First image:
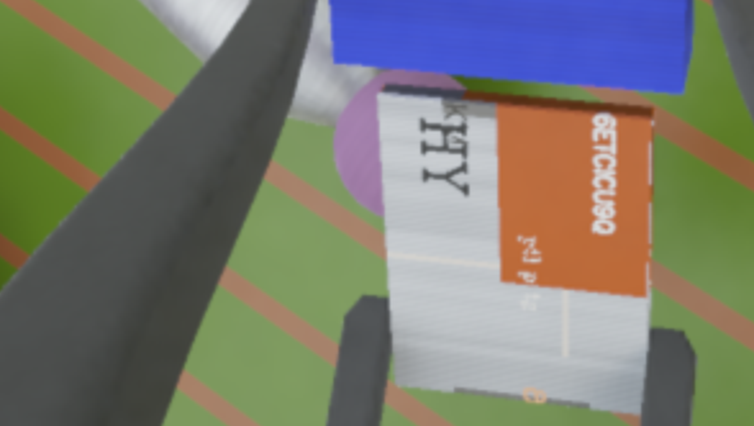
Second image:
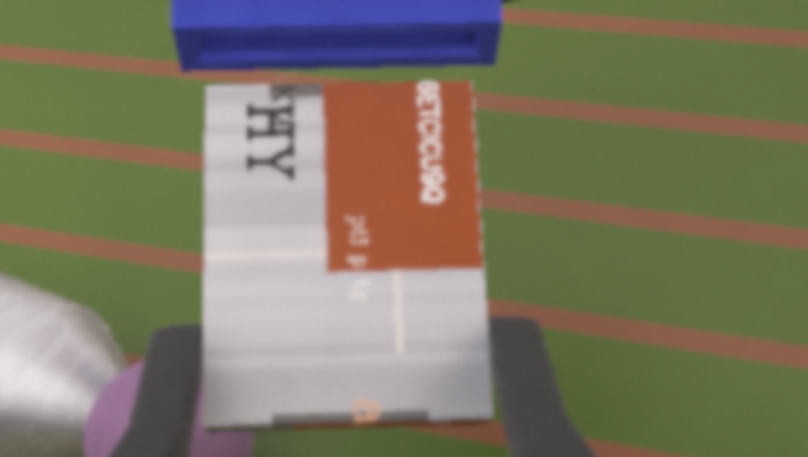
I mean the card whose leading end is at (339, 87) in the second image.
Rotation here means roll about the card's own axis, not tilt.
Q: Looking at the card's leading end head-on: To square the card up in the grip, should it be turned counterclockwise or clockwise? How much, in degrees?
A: 0.0°
